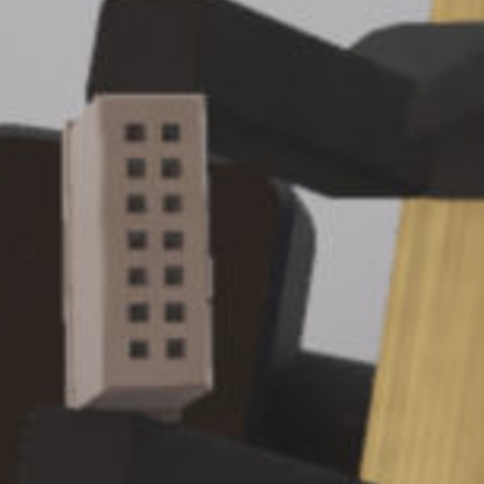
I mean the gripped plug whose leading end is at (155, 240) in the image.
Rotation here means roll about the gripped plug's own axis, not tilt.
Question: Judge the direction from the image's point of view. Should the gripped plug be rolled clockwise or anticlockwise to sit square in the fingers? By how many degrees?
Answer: Clockwise, 11 degrees
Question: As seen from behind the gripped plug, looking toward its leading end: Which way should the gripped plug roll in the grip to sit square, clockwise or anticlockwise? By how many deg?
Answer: Anticlockwise, 11 degrees
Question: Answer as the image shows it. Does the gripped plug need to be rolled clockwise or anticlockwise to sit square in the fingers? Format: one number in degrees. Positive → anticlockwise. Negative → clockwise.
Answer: -11
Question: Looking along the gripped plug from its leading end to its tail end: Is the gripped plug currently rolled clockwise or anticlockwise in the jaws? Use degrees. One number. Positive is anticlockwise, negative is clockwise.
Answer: 11
